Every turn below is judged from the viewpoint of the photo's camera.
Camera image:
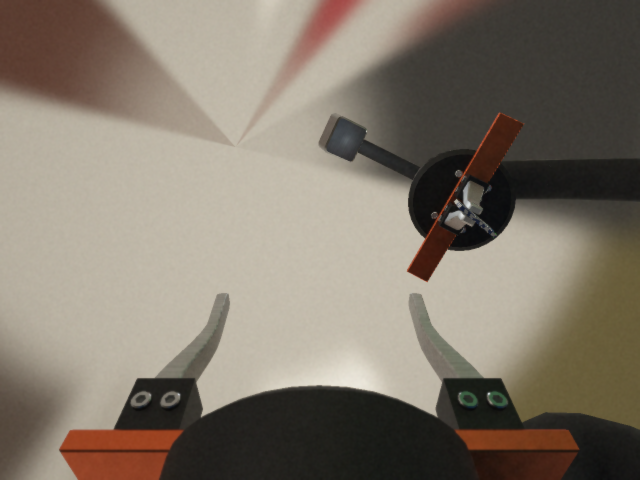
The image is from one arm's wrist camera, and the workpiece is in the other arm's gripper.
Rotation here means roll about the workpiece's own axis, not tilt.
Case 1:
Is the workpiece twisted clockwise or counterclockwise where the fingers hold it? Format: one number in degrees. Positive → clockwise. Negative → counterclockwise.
13
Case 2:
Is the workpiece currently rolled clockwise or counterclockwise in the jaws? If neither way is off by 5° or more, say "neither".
Clockwise
